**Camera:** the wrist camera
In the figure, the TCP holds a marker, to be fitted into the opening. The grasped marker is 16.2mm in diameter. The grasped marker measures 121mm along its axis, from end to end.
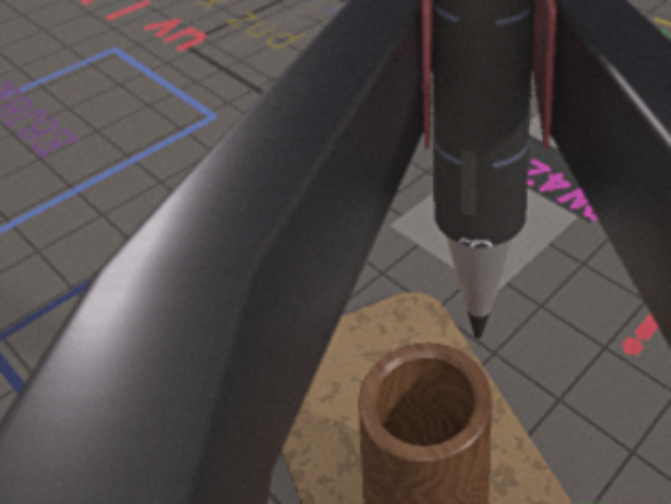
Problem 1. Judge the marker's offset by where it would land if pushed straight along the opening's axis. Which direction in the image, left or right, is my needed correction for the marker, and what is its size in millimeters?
Left, 9.8 mm

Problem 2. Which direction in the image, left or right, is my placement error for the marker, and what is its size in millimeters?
Right, 9.8 mm

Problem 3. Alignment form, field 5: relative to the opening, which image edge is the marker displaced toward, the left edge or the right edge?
Right edge

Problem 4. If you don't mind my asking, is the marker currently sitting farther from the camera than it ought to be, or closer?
farther

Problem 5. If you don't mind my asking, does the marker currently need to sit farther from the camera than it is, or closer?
closer

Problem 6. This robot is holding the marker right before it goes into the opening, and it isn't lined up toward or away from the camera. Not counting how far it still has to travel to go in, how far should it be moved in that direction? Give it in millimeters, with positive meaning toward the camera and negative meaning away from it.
+5.9 mm
